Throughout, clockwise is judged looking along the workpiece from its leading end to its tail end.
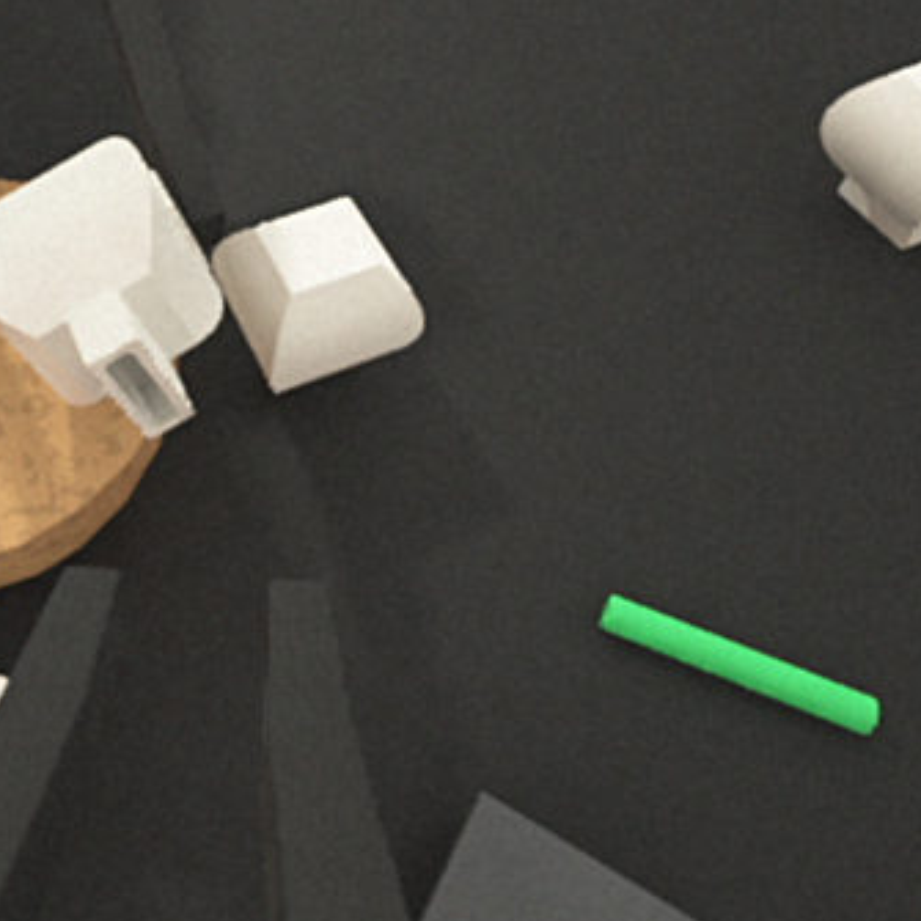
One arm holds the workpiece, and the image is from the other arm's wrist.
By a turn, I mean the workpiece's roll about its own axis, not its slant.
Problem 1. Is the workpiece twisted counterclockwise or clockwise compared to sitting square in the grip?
counterclockwise

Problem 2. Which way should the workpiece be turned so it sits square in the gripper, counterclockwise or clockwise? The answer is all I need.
clockwise
